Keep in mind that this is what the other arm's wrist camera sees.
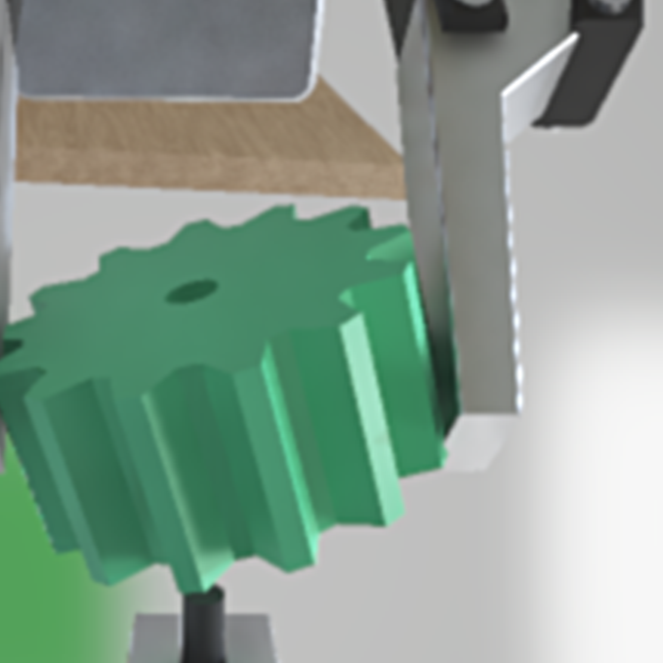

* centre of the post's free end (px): (204, 593)
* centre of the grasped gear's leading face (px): (242, 469)
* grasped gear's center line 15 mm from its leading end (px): (208, 350)
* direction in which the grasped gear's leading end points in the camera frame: [0.28, 0.83, 0.49]
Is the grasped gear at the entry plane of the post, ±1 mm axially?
no
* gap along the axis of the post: 16.5 mm
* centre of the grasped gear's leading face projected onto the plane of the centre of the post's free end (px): (238, 593)
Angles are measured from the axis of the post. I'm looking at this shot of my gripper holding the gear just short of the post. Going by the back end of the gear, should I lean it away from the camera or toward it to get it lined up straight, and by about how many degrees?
Away from the camera, 2°
